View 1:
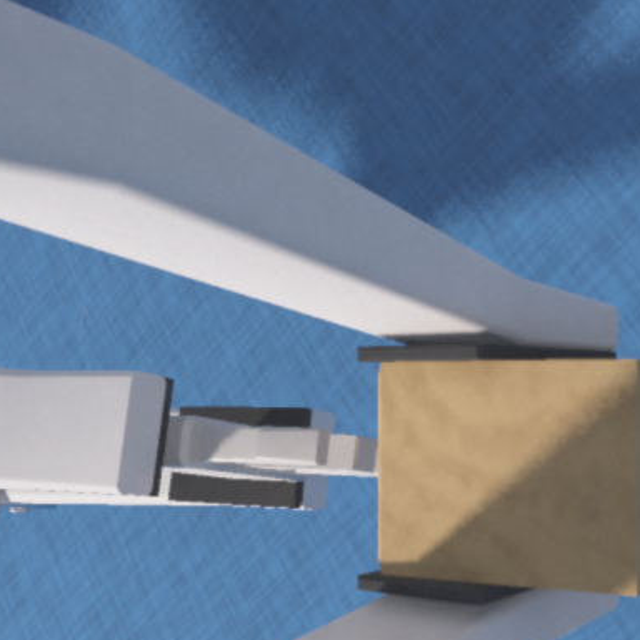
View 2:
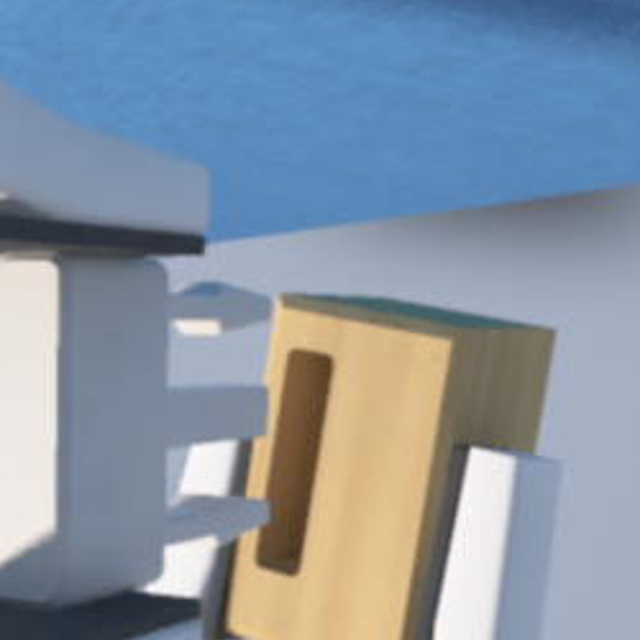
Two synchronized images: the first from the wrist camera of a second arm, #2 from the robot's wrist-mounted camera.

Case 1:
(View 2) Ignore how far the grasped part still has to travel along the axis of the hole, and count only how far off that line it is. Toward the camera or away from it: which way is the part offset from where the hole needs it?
Toward

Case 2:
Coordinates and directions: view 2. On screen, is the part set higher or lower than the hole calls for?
higher

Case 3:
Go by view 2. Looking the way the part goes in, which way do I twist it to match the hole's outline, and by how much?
Clockwise, 9°

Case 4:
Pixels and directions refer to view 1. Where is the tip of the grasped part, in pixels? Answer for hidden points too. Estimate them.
[367, 454]

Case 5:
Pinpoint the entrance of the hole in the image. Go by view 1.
[472, 499]

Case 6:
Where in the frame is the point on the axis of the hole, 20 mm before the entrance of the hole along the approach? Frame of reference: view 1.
[367, 494]

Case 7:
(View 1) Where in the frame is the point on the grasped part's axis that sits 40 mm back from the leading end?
[194, 448]

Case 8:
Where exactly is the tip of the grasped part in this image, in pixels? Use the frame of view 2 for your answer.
[247, 409]

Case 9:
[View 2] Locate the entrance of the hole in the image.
[293, 462]

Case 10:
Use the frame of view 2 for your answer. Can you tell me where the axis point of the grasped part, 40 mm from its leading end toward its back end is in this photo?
[52, 428]

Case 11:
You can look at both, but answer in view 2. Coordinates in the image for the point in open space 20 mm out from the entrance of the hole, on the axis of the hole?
[222, 474]

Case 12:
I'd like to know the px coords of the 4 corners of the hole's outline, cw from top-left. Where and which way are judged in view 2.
[288, 345], [336, 355], [298, 579], [252, 566]

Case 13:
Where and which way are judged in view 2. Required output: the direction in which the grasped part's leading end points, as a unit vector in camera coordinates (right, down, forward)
[0.49, 0.00, 0.87]

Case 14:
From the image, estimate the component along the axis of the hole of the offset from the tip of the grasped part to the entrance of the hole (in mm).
27.4 mm

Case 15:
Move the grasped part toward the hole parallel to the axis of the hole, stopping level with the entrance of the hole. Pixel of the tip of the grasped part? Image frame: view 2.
[343, 400]

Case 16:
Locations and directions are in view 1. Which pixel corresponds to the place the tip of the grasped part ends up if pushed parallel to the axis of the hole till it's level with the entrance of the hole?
[504, 458]

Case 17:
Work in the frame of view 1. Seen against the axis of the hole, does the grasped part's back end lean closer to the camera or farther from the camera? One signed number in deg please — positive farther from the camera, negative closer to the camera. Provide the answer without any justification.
0

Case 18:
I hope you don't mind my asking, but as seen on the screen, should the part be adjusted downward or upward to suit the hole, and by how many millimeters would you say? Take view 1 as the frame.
Downward, 6.7 mm
